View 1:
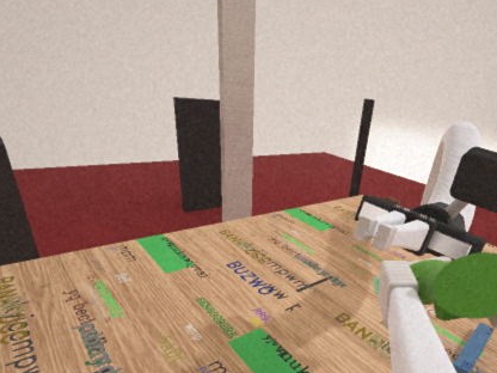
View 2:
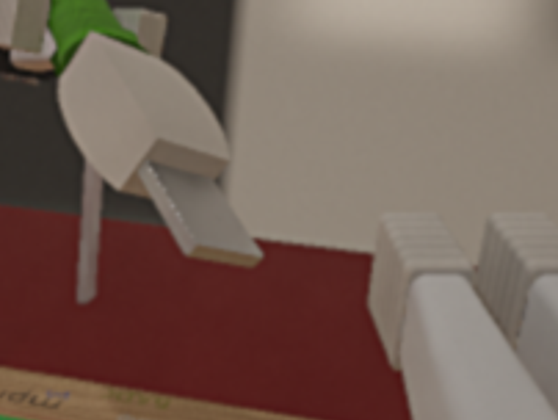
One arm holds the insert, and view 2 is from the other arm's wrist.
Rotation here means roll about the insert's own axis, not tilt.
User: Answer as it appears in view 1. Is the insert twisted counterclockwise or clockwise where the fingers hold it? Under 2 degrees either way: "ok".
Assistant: Counterclockwise

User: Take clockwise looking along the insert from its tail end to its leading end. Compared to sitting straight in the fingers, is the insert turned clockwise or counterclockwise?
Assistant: Counterclockwise

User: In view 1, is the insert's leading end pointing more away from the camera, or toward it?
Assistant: Away
